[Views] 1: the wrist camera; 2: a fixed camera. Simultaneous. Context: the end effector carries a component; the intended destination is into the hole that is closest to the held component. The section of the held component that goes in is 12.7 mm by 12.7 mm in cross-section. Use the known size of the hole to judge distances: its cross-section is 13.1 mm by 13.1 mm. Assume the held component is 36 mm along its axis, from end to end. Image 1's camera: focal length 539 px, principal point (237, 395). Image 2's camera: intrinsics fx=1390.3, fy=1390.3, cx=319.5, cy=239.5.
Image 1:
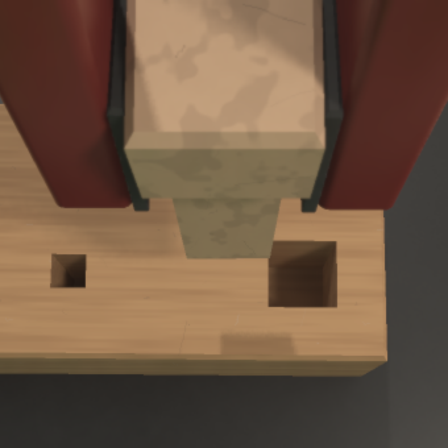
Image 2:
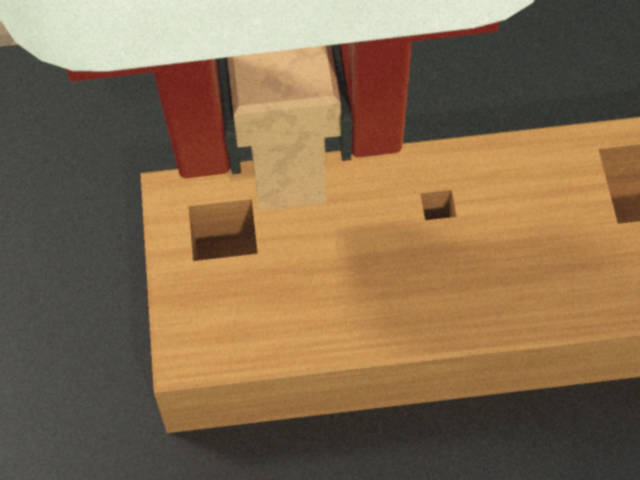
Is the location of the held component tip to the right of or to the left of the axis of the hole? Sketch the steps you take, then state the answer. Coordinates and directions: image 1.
Leading end at (228, 218), hole at (302, 273)
Gap along the axis ≈ 19.1 mm
Pushed straight in, it lands at (227, 262)
Its miss has a component of 75.6 px to the left
Scale that way ≈ 5.29 px/mm
Offset = 75.6 / 5.29 = 14.3 mm
=> left
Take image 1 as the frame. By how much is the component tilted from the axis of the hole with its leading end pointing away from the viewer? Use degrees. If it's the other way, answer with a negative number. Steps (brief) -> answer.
If it were straight, the component would be seen about 24° from end-on
It's seen about 24° from end-on
Its back end leans 24 - 24 = 0°
=> 0
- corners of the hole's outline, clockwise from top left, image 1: (268, 240), (336, 241), (337, 307), (268, 307)
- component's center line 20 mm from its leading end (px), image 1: (226, 145)
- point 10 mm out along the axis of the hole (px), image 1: (311, 254)
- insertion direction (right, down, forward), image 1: [-0.02, 0.11, 0.99]
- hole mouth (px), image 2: (222, 229)
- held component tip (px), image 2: (288, 179)
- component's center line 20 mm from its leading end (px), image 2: (284, 117)
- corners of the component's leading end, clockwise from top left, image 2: (252, 155), (317, 148), (326, 203), (259, 211)
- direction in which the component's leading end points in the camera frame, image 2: [0.02, 0.51, 0.86]
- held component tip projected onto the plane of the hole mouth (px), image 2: (293, 230)
